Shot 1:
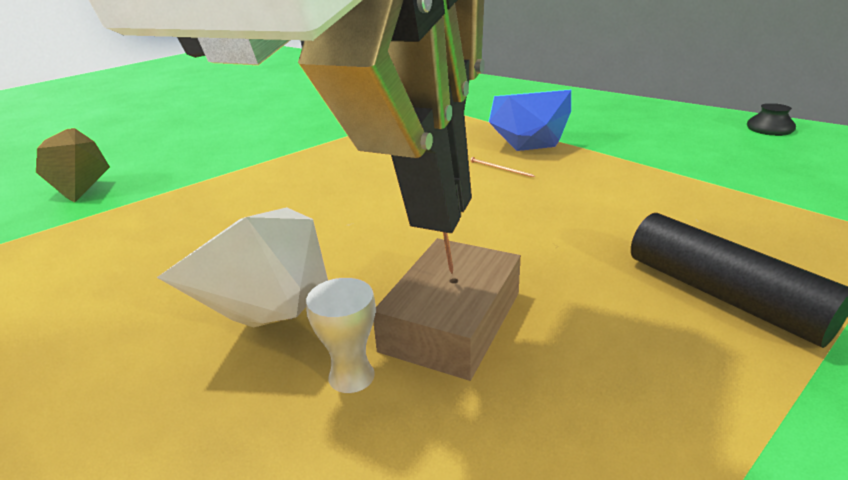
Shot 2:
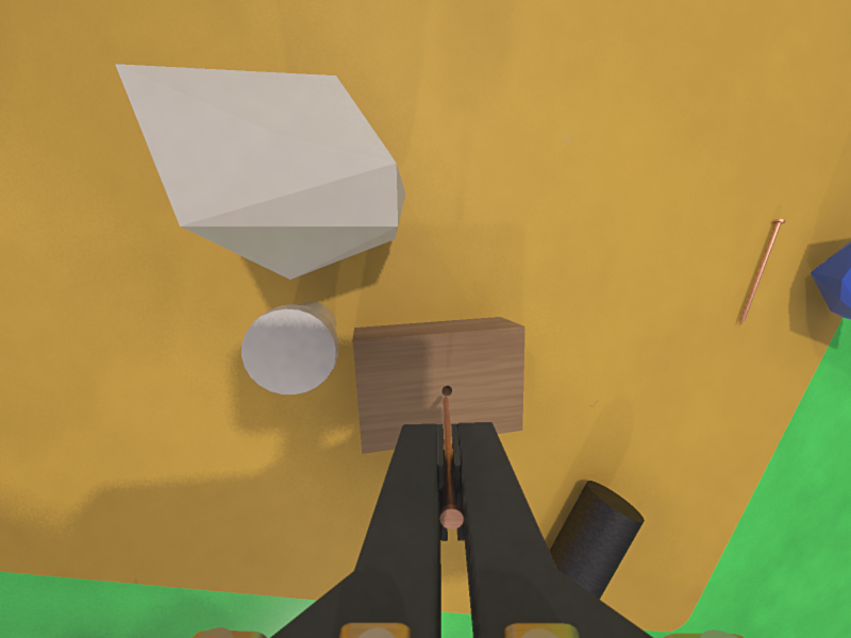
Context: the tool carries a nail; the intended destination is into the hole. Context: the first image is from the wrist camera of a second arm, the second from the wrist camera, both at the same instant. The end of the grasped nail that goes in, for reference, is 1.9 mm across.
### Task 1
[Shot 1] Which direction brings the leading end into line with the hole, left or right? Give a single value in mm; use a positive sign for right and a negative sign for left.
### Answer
0.7

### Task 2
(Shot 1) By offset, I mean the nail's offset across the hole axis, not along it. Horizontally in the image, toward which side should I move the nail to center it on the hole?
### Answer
The right.
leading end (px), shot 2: [445, 396]
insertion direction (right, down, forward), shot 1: [0.04, 0.86, 0.50]
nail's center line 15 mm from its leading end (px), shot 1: [447, 247]
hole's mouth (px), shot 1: [453, 280]
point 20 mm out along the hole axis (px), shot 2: [465, 418]
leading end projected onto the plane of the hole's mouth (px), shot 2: [442, 391]
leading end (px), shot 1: [452, 274]

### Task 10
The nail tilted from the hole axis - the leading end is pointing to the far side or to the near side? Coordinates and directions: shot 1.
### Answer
far side

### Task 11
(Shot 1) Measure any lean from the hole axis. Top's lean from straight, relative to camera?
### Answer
12° toward the camera.
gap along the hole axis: 4.1 mm
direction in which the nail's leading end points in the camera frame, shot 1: [0.15, 0.73, 0.67]
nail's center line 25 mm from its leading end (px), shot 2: [447, 437]
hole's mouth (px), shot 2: [447, 391]
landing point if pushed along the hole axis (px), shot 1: [452, 282]

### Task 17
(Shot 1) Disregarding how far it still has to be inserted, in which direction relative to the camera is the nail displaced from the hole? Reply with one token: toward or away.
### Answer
toward

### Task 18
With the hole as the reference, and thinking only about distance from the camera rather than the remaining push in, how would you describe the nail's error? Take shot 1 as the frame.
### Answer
Closer to the camera than the target
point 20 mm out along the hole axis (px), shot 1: [453, 238]
